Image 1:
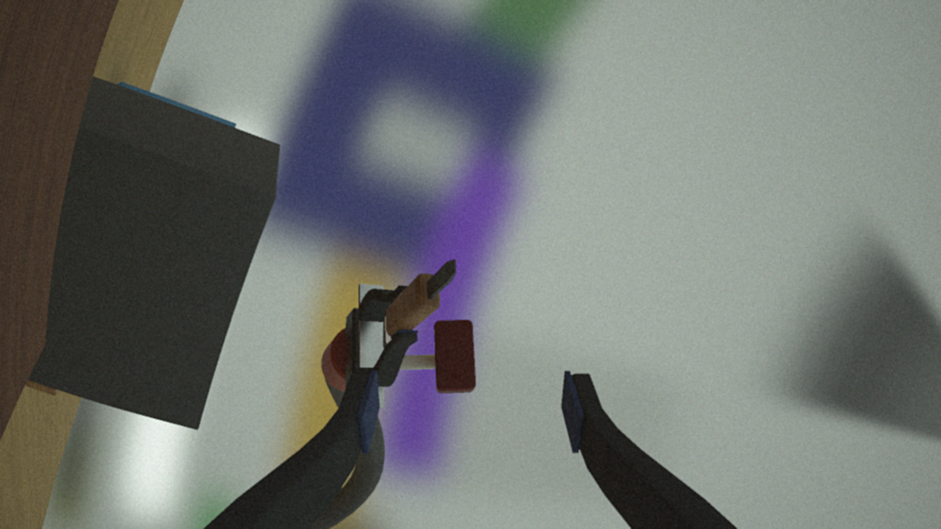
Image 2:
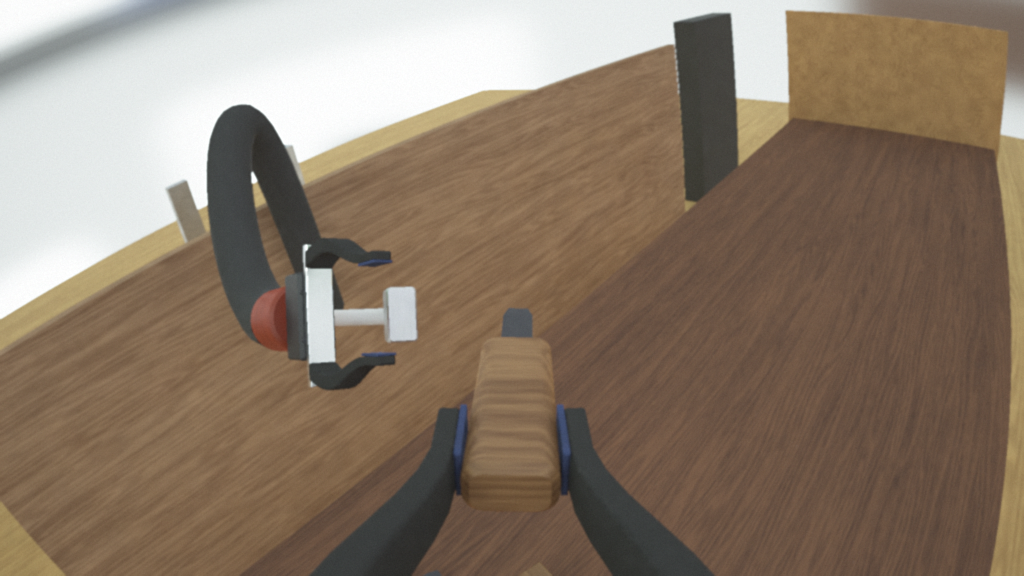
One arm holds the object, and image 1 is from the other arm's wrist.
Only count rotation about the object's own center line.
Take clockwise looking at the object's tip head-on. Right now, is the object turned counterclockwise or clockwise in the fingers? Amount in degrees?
0.0 deg

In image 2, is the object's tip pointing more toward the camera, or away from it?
away

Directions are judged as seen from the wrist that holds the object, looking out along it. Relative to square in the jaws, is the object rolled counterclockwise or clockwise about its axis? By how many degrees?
0.0 deg
